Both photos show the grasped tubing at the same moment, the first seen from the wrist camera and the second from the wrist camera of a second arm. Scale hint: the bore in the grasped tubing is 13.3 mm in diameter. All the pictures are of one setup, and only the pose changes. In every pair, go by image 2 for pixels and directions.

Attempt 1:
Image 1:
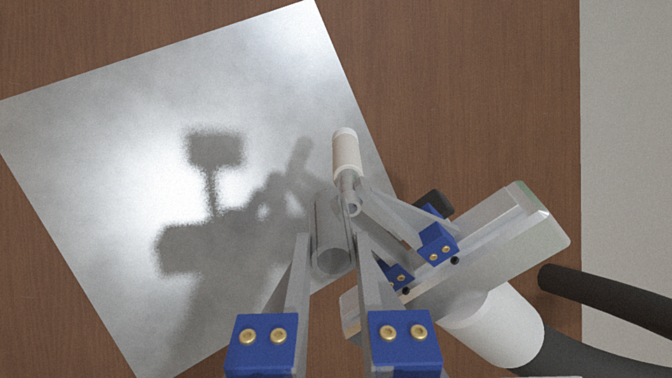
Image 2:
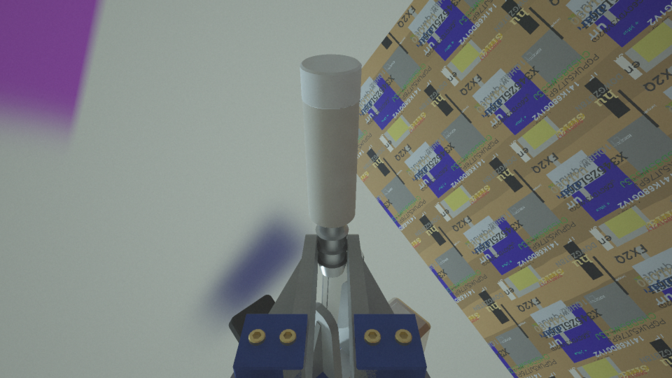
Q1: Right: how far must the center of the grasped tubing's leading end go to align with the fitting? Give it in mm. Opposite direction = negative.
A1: -4.9
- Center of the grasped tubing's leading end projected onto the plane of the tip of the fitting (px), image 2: (343, 250)

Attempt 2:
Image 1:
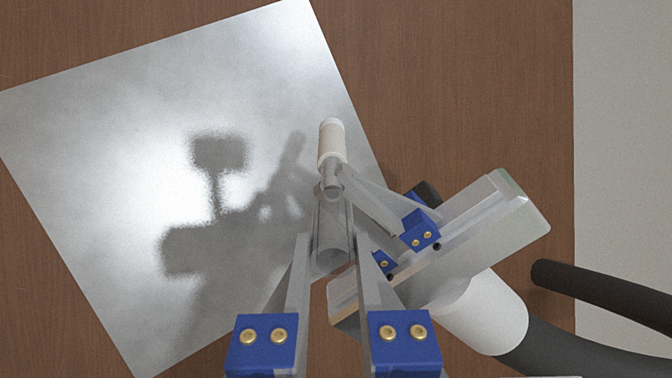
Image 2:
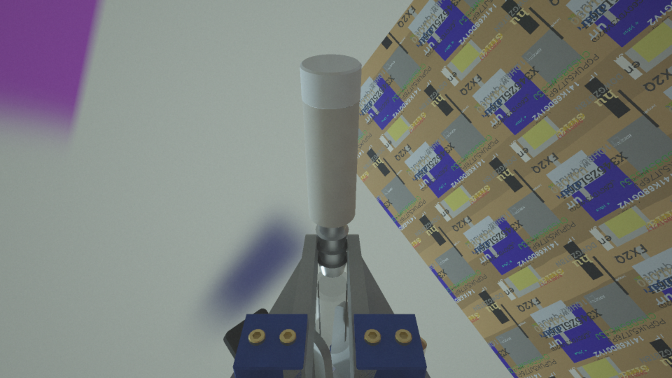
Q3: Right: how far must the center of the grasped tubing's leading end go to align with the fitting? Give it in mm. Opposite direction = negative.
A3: 0.0
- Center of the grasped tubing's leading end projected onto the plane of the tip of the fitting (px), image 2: (332, 268)

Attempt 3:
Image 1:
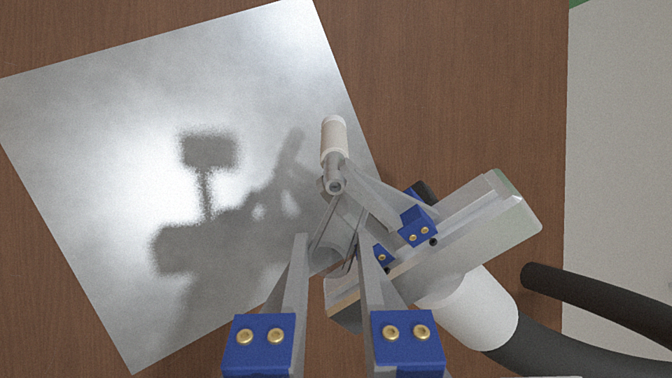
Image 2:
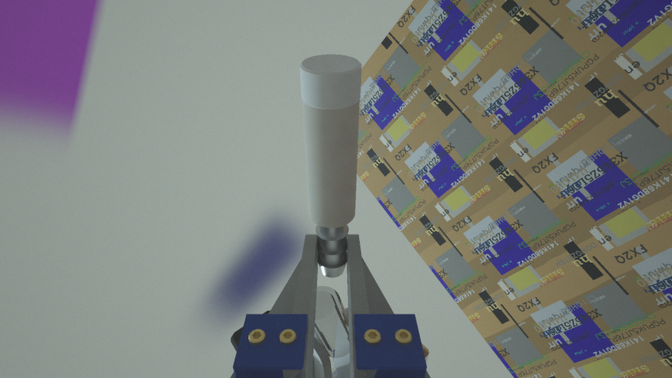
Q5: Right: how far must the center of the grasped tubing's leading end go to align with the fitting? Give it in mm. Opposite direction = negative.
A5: +5.6
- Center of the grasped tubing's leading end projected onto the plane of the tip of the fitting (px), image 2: (319, 276)
